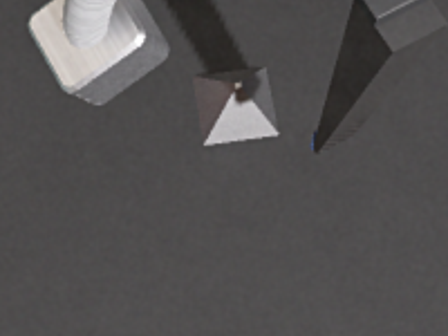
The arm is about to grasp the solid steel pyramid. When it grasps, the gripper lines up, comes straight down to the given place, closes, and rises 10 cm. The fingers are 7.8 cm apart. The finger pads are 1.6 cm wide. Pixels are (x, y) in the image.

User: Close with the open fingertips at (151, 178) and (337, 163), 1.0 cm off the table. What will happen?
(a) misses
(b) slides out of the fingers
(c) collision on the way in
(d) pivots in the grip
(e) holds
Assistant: a
